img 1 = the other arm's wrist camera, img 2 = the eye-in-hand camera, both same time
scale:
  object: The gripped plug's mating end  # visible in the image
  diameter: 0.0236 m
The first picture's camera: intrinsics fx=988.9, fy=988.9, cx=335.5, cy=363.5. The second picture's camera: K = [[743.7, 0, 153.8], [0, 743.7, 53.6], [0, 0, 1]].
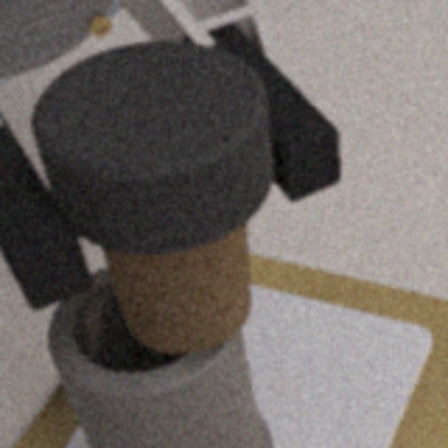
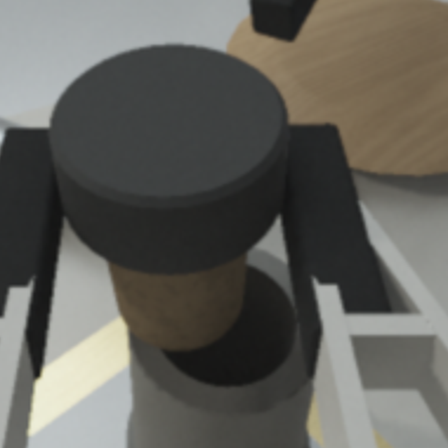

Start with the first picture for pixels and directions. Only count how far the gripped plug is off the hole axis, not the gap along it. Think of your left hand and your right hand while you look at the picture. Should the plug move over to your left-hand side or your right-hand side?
It should move over to the left-hand side.
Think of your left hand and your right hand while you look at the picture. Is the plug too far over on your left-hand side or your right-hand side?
It's too far over on the right-hand side.
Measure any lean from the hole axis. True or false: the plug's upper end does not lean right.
false
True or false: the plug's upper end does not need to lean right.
true
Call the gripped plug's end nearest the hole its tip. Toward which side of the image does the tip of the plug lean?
Left
